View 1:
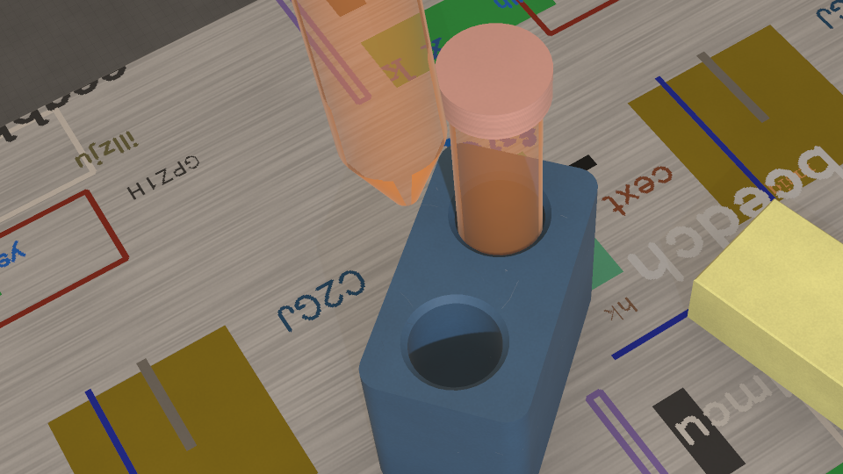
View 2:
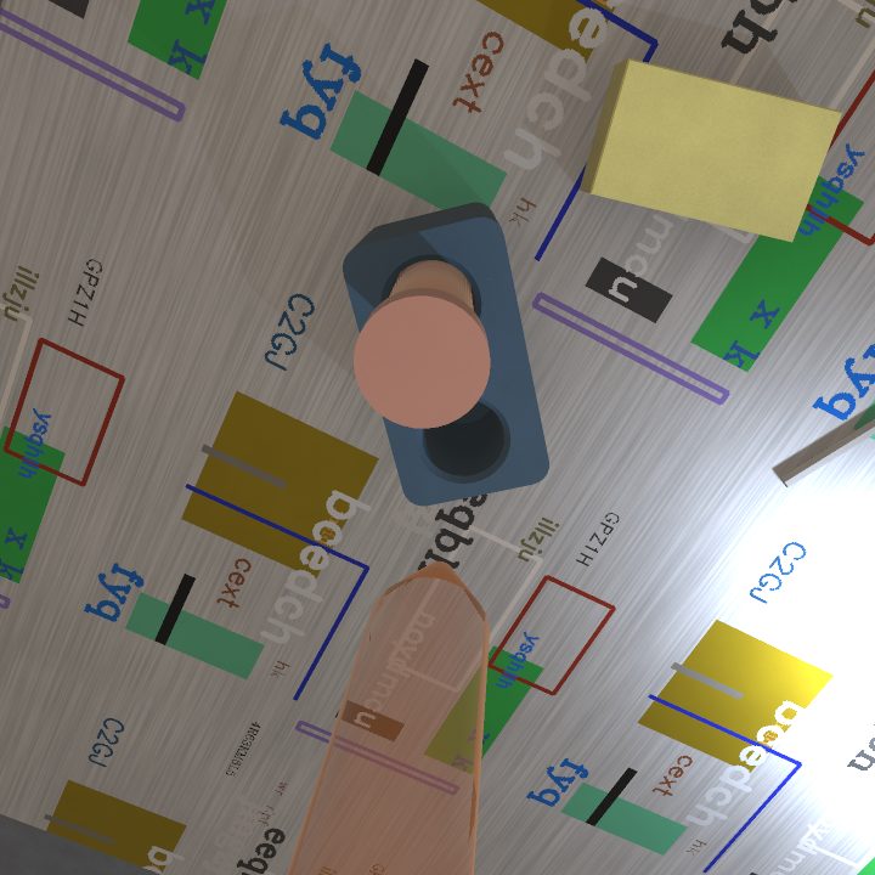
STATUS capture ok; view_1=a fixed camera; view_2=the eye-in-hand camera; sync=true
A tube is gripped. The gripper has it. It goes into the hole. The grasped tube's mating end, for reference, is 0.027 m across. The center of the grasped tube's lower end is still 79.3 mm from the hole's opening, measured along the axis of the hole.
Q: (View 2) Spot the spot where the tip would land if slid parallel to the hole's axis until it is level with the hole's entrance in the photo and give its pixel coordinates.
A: (444,454)

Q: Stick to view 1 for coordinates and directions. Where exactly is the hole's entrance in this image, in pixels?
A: (454,341)

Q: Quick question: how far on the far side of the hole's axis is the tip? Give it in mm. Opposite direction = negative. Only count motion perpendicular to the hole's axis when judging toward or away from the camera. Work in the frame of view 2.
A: 5

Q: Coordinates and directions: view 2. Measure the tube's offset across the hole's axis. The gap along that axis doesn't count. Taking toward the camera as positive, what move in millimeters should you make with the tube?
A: 5 mm

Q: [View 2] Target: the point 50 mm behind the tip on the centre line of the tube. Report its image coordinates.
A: (413,709)

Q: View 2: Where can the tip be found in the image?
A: (439,572)

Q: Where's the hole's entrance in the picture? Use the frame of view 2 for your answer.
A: (463,440)

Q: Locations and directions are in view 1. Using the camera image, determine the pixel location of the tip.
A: (406,195)

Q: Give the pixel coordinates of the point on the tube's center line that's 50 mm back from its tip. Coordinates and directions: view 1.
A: (373,63)

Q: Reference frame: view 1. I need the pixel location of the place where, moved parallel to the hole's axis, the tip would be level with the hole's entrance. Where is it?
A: (426,346)

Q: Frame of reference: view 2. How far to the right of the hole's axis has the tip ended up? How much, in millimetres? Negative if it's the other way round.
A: -6

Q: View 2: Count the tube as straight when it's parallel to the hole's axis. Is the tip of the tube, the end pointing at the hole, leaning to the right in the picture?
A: Yes

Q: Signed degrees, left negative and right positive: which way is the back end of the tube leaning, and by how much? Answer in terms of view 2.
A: -5°

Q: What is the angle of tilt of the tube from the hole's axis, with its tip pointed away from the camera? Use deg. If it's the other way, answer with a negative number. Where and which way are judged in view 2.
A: 0

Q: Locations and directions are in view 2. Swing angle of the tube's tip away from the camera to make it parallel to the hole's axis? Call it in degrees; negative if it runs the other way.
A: 0

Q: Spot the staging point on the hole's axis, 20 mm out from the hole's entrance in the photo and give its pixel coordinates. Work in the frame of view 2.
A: (463,462)

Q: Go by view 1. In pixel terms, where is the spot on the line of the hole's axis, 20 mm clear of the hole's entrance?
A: (451,307)

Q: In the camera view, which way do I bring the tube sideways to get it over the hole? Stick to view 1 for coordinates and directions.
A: To the right

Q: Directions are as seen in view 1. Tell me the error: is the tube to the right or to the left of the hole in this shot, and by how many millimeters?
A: To the left, 8 millimeters

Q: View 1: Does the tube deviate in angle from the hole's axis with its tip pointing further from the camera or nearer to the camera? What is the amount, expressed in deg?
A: nearer, 2°

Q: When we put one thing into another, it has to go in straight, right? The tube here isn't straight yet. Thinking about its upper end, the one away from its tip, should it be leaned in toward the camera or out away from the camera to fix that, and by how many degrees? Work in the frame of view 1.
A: In toward the camera, 2 degrees.
